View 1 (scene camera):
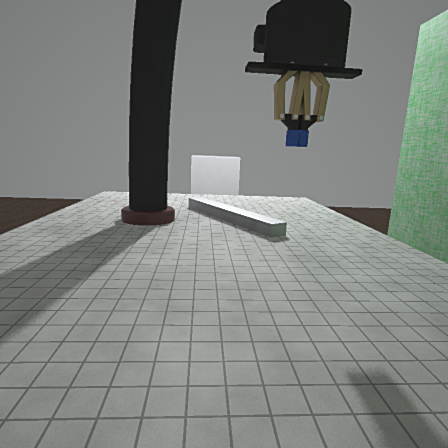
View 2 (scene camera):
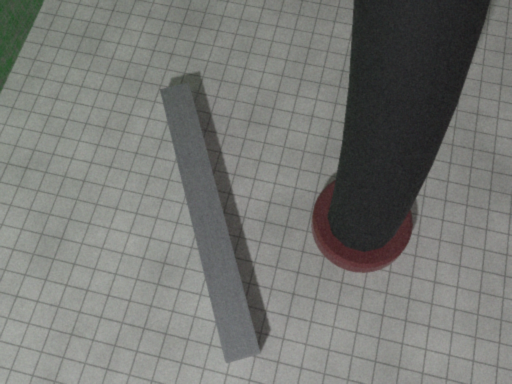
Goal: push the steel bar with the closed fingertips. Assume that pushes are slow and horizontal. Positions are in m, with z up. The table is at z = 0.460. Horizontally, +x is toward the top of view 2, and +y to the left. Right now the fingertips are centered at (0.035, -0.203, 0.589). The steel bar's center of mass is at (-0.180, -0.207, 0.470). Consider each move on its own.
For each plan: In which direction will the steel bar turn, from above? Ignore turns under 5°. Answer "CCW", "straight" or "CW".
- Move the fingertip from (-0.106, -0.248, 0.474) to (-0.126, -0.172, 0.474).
CCW
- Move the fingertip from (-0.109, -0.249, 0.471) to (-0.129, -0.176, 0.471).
CCW
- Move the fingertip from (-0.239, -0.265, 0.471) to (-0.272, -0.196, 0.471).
CW
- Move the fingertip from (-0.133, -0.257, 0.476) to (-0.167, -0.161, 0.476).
CCW
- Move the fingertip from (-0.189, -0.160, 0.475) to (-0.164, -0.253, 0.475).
CW
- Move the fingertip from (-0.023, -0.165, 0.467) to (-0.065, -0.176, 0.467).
straight
